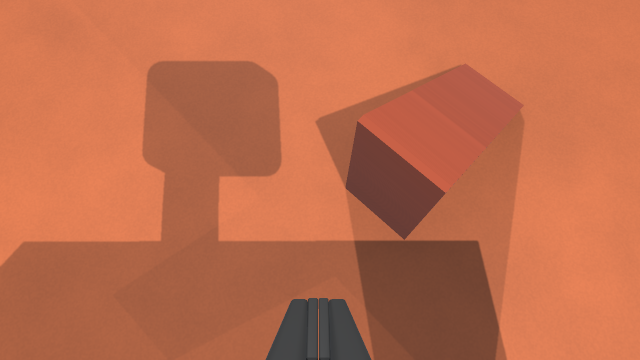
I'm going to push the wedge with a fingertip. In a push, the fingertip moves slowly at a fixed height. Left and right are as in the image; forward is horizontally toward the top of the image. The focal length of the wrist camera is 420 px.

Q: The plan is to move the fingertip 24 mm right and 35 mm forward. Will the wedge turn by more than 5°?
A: No.

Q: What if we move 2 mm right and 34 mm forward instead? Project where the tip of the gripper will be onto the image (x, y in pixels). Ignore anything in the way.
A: (327, 171)

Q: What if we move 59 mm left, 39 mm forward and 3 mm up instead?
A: (74, 149)
